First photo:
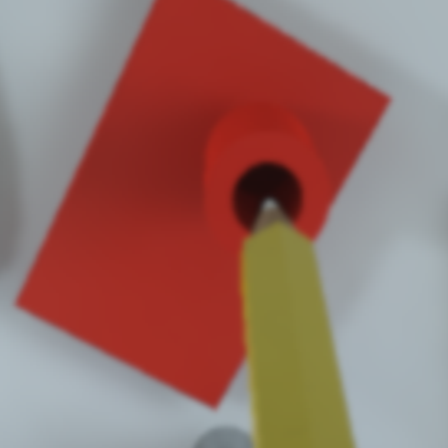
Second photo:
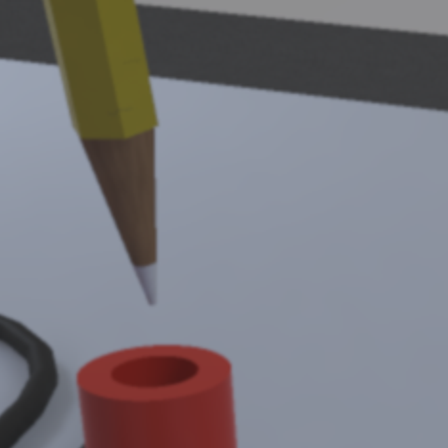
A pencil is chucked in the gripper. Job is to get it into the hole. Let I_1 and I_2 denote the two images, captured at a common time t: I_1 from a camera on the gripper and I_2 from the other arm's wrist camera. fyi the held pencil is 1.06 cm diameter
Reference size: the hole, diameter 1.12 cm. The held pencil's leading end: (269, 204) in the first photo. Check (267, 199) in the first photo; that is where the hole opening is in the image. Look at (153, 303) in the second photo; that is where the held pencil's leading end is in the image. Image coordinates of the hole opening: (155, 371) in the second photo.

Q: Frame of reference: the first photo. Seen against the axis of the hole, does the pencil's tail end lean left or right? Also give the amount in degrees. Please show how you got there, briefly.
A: Leading end at (269, 204)
50 mm back along its center line: (288, 341)
If it were straight, that would be at (287, 283)
The difference has a component of 2.9 px right
At about 8.79 px/mm, that's 2.9 / 8.79 = 0.3 mm
Its tail end leans asin(0.3 / 50) = 0° that way
Final answer: 0°

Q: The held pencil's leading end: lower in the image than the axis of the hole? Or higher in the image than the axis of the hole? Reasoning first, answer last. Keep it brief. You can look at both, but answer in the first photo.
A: Leading end at (269, 204), hole at (267, 199)
Gap along the axis ≈ 9.2 mm
Pushed straight in, it lands at (267, 193)
Its miss has a component of 5.9 px up in the image
Scale that way ≈ 6.77 px/mm
Offset = 5.9 / 6.77 = 0.9 mm
Final answer: higher

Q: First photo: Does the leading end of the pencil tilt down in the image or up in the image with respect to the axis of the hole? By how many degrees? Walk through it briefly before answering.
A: Leading end at (269, 204)
50 mm back along its center line: (288, 341)
If it were straight, that would be at (287, 283)
The difference has a component of 59.0 px down in the image
At about 8.81 px/mm, that's 59.0 / 8.81 = 6.7 mm
Its tail end leans asin(6.7 / 50) = 8° that way, so its leading end points up in the image
Final answer: up, 8°
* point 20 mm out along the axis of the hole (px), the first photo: (273, 224)
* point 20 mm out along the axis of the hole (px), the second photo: (140, 224)
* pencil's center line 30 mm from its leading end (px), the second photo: (104, 75)
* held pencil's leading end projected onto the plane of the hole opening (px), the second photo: (159, 369)
